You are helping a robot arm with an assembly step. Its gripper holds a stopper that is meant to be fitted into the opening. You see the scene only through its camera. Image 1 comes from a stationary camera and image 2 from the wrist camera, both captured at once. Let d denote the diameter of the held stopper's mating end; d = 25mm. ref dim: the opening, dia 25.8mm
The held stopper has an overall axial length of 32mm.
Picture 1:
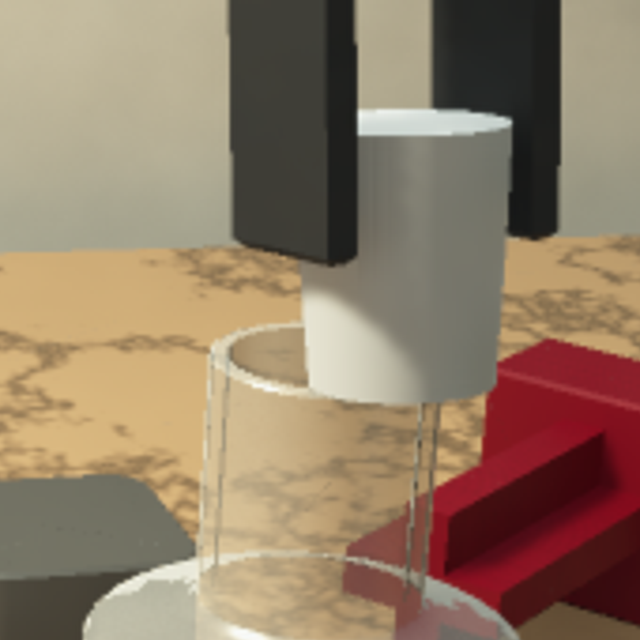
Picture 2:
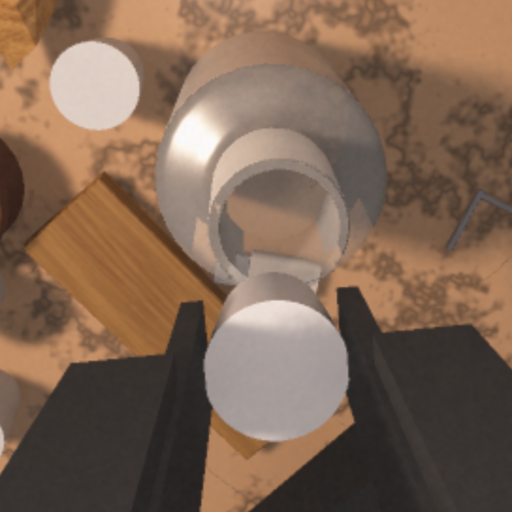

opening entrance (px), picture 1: [327, 358]
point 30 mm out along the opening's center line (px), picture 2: [286, 278]
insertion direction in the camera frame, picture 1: [-0.07, 0.94, 0.32]

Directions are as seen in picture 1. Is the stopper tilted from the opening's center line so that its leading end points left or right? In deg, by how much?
right, 5 degrees

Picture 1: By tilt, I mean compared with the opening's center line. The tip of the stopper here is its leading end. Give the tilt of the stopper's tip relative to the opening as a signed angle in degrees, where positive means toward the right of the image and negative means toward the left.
+5°
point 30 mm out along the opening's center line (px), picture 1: [344, 130]

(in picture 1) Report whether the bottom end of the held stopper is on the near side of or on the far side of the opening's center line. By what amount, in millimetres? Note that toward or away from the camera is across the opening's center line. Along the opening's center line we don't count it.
near side, 18.1 mm

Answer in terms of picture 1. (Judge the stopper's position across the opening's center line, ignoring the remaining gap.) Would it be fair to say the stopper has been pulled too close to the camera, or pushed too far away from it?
pulled

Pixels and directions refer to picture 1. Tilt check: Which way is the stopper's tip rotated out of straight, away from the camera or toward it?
The tip is rotated 6° toward the camera.

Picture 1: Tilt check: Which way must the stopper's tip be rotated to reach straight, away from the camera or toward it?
The tip must be rotated 6° away from the camera.
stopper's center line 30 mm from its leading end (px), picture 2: [276, 368]
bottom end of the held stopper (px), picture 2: [272, 323]
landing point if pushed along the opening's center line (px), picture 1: [400, 410]
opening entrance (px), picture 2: [279, 228]
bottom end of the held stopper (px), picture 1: [402, 383]
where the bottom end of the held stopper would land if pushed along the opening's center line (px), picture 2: [272, 317]
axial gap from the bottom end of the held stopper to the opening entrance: 3.5 mm
